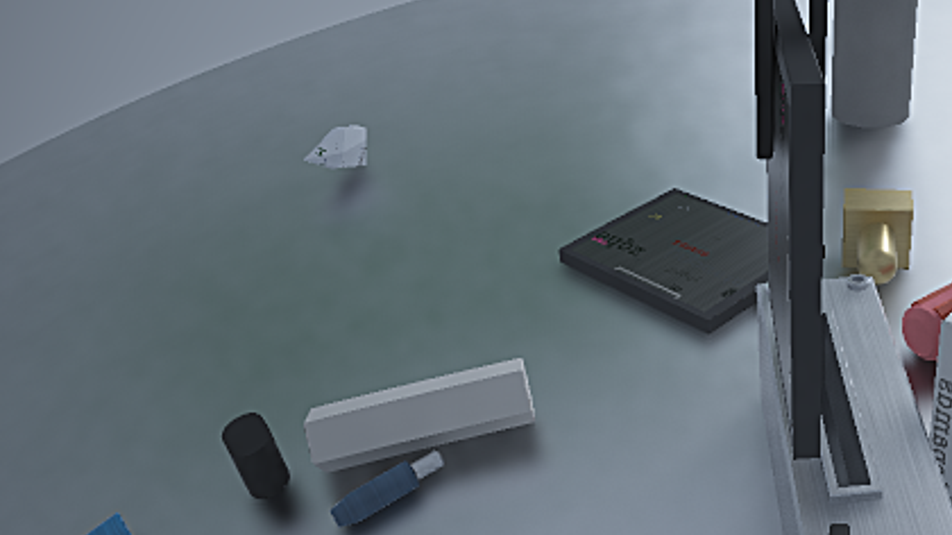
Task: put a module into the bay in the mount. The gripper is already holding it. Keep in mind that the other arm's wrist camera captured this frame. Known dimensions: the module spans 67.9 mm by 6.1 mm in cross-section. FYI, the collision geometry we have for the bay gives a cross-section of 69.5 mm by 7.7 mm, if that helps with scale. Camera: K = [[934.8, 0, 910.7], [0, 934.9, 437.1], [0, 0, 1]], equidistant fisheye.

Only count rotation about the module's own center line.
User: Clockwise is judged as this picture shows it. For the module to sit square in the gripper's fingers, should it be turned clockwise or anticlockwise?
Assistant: clockwise
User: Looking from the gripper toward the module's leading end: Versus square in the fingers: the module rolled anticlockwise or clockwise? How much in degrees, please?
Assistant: 6 degrees anticlockwise
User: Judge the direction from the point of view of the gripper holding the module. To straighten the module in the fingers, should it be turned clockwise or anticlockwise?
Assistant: clockwise
